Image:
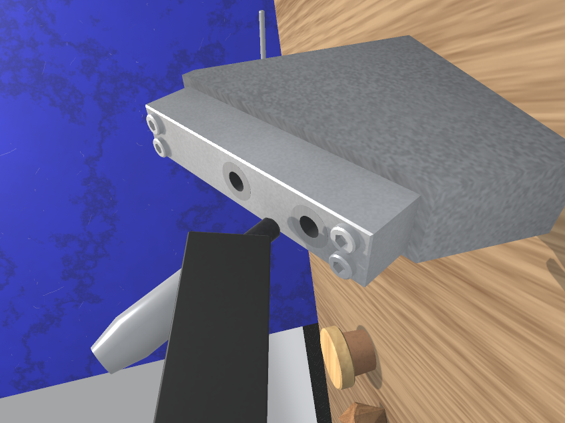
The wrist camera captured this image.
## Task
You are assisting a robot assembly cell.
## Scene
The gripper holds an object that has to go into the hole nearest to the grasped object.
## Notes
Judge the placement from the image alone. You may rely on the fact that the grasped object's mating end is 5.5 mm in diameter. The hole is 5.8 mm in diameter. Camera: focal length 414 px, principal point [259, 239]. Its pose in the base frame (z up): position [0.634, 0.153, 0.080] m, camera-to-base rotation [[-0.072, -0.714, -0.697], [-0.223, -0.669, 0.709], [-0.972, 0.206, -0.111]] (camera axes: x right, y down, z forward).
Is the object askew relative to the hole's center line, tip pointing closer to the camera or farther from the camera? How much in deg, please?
Closer, 6°
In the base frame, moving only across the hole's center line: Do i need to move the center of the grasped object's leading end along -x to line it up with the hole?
No
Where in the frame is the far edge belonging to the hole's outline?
[303, 230]
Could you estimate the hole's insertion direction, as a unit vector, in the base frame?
[0.00, 0.50, -0.87]
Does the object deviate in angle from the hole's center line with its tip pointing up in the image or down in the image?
Up
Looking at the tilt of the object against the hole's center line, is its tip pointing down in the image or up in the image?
Up
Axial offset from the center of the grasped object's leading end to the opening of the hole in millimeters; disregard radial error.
3.5 mm
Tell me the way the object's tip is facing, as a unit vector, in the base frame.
[0.12, 0.47, -0.87]
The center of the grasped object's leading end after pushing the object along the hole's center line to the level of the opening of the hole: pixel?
[284, 217]
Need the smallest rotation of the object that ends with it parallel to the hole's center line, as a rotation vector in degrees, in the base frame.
[1, 6, 3]
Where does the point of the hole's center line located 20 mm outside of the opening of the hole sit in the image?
[241, 275]
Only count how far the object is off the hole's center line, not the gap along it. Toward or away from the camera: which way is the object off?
Away from the camera
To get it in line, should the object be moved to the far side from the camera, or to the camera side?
To the camera side, 6.2 mm.
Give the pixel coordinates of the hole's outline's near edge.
[315, 223]
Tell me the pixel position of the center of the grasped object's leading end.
[274, 225]
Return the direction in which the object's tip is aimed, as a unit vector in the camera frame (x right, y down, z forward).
[0.74, -0.58, 0.35]
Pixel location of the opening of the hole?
[309, 226]
